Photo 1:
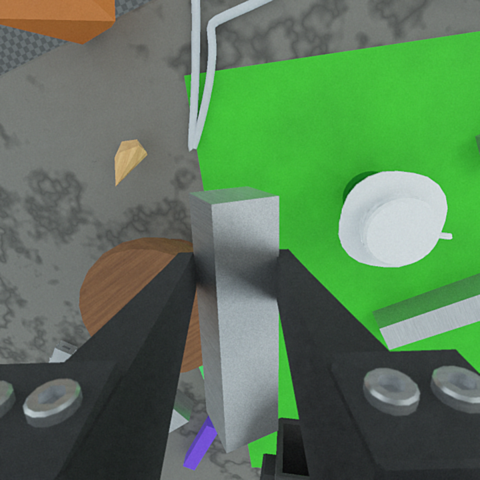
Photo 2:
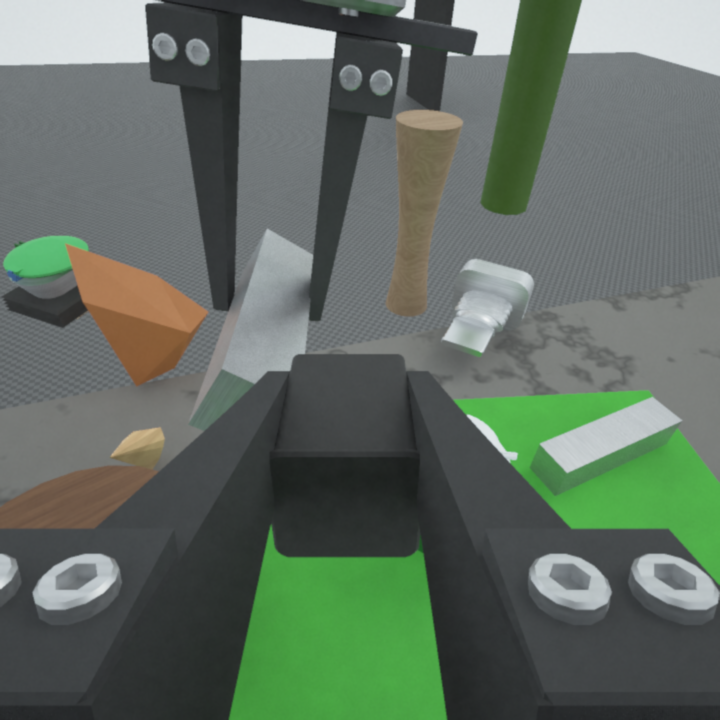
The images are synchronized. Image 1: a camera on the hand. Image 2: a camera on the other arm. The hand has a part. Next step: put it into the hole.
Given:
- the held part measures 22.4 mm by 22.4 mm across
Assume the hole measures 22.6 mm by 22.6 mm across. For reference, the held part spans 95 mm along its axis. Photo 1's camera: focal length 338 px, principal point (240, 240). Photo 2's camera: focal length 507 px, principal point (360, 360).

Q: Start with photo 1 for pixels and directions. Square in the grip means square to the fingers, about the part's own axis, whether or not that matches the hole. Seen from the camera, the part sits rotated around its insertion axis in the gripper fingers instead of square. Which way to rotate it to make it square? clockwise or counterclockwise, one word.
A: clockwise
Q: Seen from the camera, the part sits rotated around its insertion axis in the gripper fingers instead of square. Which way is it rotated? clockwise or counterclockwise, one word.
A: counterclockwise
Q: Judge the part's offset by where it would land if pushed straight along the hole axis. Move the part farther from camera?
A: No
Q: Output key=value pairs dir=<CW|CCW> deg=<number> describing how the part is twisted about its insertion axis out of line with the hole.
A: dir=CCW deg=33
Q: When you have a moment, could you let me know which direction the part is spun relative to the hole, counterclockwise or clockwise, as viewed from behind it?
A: Counterclockwise
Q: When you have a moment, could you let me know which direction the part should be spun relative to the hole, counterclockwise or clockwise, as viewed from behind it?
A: Clockwise
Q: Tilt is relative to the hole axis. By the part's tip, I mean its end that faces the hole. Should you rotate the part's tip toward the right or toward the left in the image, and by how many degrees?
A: Toward the left, 2°
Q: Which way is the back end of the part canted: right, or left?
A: It's canted left.
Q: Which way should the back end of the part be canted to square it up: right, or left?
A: It should be canted right.
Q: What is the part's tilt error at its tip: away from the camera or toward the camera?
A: The tip is off by 3° away from the camera.
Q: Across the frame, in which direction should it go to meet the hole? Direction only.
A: right
